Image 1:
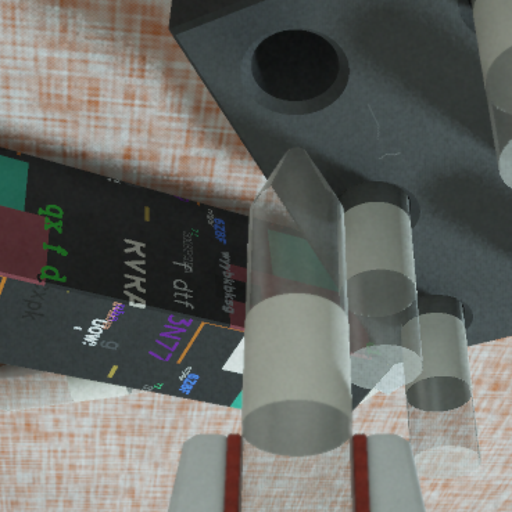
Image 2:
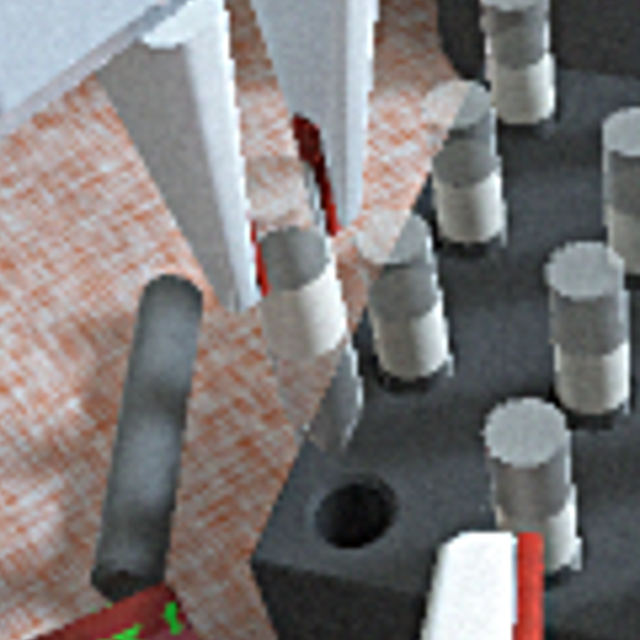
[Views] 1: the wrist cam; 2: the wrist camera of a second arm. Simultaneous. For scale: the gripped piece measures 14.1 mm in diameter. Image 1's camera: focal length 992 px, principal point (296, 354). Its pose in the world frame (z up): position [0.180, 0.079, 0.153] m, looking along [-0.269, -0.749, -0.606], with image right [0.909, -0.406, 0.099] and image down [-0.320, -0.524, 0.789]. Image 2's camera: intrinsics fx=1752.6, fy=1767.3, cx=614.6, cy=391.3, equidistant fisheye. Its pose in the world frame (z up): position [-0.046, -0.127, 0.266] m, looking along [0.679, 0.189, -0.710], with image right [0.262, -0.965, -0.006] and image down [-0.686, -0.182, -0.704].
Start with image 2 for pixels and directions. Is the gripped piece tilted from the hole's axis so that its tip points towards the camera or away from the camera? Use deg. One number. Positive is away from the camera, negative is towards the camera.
0
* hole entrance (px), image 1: (295, 73)
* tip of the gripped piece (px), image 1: (296, 155)
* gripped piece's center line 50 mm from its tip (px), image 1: (296, 432)
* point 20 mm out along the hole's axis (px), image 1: (294, 157)
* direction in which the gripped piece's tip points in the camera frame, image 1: [0.00, -0.82, 0.57]
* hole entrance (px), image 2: (351, 511)
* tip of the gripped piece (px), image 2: (335, 447)
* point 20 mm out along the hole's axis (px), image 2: (334, 447)
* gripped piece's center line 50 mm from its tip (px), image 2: (286, 257)
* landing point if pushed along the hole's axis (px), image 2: (351, 510)
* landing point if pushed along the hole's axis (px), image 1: (296, 72)
